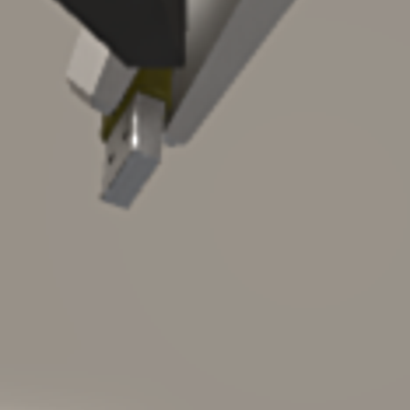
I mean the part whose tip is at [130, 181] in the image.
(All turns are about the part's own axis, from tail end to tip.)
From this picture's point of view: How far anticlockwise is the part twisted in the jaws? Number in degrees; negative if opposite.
9

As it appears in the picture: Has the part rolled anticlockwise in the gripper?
Yes
